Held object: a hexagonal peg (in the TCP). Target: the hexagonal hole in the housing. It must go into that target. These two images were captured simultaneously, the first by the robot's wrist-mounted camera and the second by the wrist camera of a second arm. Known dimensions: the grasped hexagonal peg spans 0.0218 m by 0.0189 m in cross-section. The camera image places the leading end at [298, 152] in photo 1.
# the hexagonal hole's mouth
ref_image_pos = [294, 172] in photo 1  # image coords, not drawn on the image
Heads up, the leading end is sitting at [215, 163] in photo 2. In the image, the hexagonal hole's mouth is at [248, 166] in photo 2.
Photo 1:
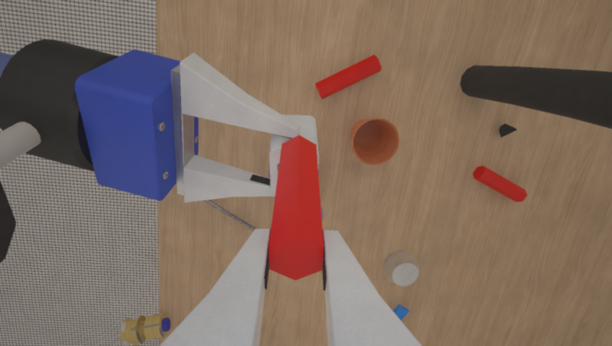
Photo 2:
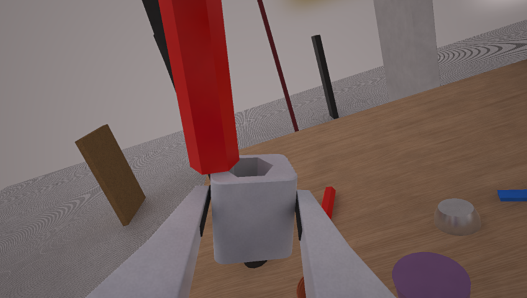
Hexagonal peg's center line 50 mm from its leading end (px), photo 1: [297, 206]
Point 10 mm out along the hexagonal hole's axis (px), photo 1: [294, 183]
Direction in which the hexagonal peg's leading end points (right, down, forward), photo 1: [-0.01, -0.51, 0.86]
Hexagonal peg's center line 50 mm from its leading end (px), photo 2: [196, 43]
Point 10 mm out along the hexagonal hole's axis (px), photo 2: [248, 145]
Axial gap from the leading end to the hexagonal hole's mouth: 1.2 mm
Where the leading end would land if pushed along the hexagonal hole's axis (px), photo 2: [215, 165]
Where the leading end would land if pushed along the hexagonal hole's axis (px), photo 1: [298, 151]

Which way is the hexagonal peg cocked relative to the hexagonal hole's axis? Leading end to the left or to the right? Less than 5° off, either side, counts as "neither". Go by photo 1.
neither

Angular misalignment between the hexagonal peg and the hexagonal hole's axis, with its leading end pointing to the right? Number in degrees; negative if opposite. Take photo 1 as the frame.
1

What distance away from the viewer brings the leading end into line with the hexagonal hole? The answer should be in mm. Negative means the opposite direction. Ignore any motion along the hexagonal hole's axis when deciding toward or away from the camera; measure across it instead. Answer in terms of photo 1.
14.4

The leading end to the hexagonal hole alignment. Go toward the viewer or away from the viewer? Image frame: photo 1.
Away

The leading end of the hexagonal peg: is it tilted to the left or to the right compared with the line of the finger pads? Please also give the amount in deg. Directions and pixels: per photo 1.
0°

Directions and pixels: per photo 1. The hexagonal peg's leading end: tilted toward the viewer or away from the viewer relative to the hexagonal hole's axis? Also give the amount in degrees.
Away, 6°

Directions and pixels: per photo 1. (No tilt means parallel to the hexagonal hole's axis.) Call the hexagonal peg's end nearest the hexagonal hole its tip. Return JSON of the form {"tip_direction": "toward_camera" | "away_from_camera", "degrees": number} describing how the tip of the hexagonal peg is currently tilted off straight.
{"tip_direction": "away_from_camera", "degrees": 6}
